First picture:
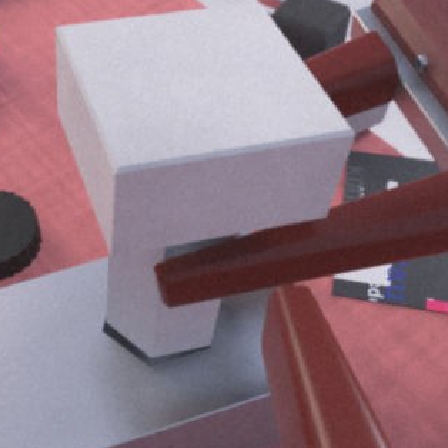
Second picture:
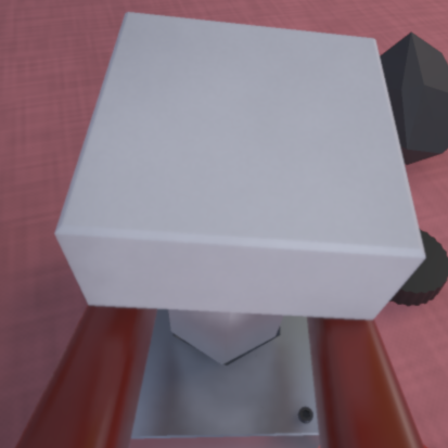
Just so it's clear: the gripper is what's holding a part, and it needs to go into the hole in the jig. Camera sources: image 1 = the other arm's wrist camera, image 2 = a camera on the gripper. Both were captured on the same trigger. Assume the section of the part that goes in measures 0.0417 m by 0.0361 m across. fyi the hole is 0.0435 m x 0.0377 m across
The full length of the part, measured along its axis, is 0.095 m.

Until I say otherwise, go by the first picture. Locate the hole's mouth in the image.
(161, 312)

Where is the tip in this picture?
(164, 309)

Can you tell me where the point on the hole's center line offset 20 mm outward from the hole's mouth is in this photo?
(160, 279)

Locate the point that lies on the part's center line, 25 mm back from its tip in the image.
(170, 262)

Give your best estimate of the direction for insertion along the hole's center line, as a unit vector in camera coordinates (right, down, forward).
[0.06, 0.56, 0.83]

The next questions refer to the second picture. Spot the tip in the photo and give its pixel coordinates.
(225, 305)

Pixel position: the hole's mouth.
(227, 307)

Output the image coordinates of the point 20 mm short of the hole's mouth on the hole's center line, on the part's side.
(228, 277)

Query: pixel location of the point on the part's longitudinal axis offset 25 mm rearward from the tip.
(229, 274)

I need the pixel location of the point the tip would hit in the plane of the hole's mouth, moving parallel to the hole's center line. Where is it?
(225, 309)

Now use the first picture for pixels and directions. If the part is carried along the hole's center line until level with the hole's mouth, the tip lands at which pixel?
(164, 314)

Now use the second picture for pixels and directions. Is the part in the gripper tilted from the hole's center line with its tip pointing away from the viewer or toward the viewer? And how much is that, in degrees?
7 degrees away

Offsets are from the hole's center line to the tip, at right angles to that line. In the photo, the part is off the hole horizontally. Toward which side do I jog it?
The right side

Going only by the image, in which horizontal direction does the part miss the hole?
Leftward

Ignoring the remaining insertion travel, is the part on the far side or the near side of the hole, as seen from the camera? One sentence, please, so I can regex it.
It is on the near side.

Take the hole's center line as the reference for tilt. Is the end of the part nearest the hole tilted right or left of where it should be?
left

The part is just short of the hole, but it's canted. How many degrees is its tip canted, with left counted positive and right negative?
+3°

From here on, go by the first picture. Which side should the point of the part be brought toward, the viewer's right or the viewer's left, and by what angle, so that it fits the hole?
The viewer's right, 6°
